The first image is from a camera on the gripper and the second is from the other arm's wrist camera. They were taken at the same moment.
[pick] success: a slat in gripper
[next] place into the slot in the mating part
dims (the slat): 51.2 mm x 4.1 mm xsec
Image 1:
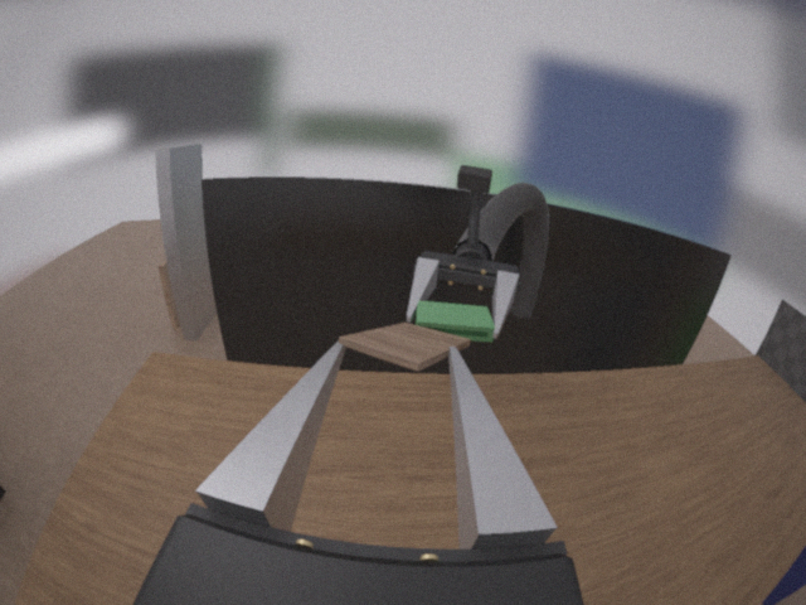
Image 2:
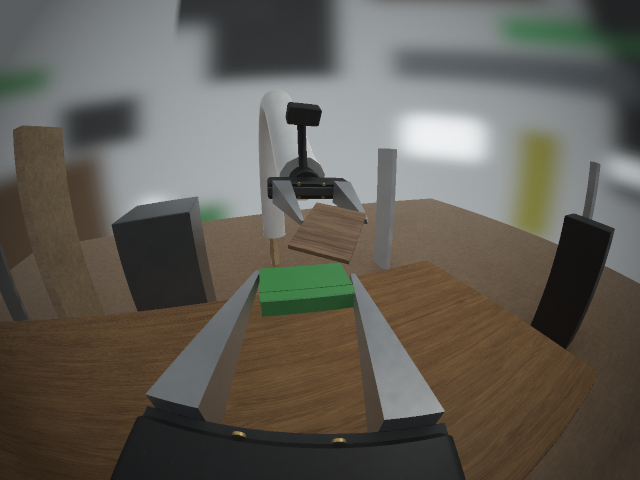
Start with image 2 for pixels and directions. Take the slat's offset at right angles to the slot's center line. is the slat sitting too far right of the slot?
yes
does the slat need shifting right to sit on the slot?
no
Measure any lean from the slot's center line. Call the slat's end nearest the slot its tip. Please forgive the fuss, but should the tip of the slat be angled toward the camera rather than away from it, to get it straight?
Yes
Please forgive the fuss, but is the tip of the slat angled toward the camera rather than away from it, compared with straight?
No
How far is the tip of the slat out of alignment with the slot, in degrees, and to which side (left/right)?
33 degrees, left
